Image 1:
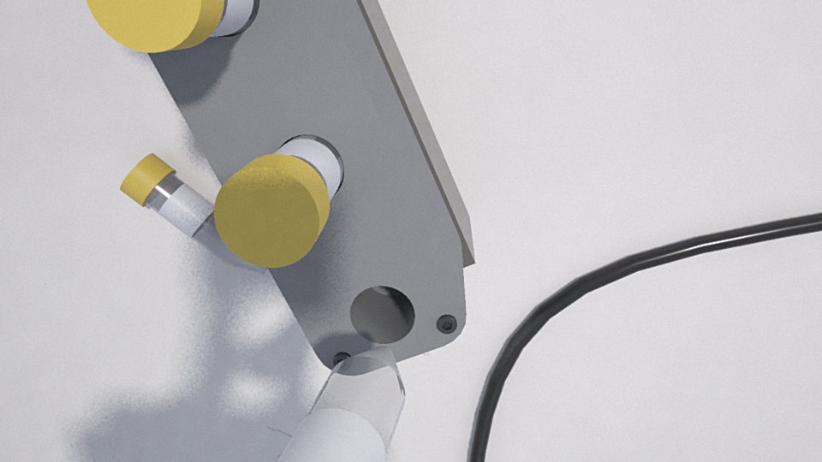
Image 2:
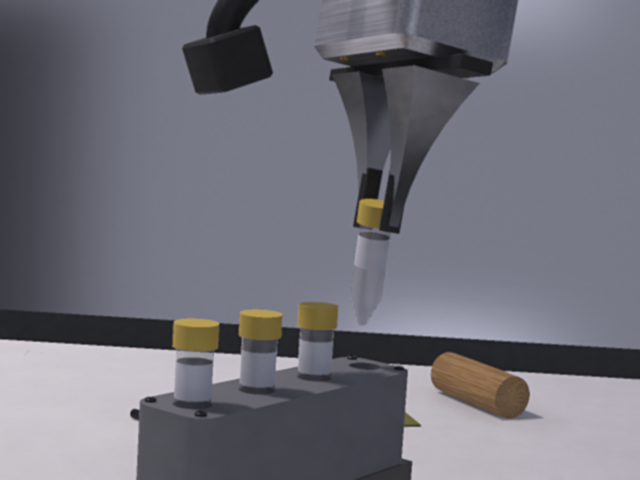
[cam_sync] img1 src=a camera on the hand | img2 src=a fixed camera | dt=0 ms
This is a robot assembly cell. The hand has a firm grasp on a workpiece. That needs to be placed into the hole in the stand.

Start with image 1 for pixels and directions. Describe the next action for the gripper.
Swing the workpiece's rear end 9° to the right, pivoting on its leading end. Move the workpiece 1.9 mm to the left and 2.3 mm further from the camera. Then slide it straight in.
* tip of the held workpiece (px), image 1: (384, 353)
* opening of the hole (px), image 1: (382, 315)
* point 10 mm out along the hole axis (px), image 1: (377, 337)
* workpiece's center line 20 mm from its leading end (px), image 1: (355, 414)
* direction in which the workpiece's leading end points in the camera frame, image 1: [0.20, -0.33, 0.92]
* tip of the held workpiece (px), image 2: (361, 324)
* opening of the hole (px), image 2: (365, 366)
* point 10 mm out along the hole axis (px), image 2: (366, 345)
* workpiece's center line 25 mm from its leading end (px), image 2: (369, 272)
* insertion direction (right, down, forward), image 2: [-0.06, 0.99, 0.11]
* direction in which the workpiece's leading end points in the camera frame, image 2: [-0.13, 0.96, 0.24]
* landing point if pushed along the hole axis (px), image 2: (359, 365)
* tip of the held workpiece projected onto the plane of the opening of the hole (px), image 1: (392, 308)
